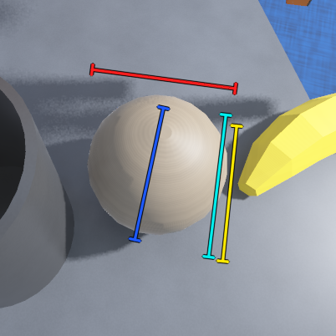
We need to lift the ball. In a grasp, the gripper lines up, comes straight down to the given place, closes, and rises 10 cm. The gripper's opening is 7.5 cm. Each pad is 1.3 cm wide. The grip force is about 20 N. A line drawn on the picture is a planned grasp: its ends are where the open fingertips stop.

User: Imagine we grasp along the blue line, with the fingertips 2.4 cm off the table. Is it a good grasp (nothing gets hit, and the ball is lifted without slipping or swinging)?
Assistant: Yes
